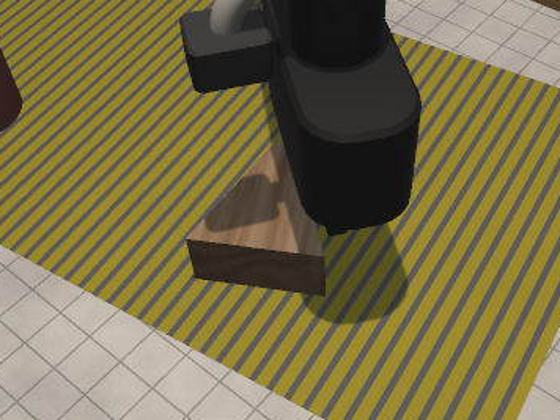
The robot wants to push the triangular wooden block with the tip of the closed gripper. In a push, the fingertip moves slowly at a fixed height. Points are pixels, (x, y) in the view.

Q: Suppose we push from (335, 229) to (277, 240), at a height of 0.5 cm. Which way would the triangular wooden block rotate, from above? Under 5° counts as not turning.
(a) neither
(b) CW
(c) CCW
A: a
